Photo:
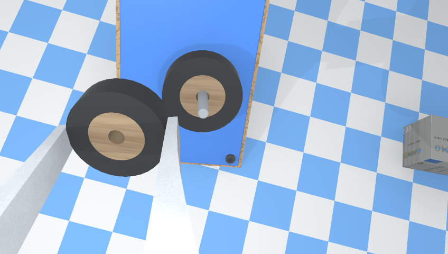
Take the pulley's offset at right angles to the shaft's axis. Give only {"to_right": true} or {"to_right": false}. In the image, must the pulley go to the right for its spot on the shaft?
{"to_right": true}
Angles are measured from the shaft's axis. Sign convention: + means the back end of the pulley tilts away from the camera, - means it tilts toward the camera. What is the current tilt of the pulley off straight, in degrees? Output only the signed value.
+5
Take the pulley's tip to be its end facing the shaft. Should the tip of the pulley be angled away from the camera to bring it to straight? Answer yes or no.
yes
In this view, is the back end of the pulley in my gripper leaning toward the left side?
Yes
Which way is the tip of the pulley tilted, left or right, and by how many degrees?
Right, 5 degrees
